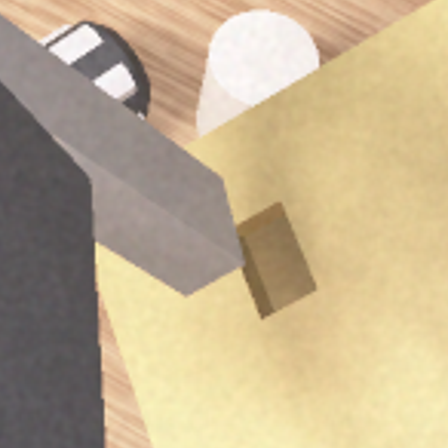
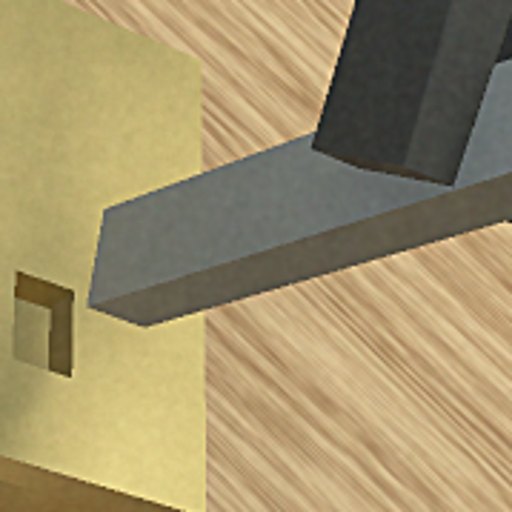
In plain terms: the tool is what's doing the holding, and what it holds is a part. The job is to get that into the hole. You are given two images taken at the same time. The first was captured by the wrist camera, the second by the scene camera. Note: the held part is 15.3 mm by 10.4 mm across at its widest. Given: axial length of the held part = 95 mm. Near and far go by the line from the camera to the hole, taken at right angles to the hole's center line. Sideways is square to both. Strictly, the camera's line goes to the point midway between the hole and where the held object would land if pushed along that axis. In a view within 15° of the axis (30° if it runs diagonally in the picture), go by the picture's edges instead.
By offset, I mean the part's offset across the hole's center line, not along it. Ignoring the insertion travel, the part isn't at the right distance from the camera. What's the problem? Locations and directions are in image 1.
It's too far from the camera.
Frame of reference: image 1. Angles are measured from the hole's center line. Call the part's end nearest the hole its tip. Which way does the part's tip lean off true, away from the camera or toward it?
Toward
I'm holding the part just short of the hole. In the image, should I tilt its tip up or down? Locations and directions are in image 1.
Up
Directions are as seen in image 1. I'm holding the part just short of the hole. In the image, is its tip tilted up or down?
Down
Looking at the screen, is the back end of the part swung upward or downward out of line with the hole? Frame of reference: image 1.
upward
